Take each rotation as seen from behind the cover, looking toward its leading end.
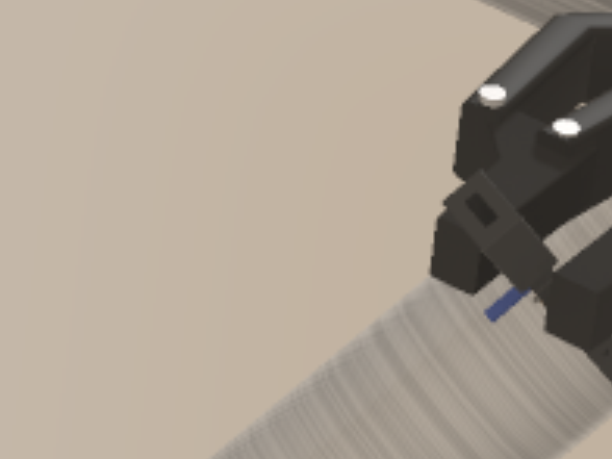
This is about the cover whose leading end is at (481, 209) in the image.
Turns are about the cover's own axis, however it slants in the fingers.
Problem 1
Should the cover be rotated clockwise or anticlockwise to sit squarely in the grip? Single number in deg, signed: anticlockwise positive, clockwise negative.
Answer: -22
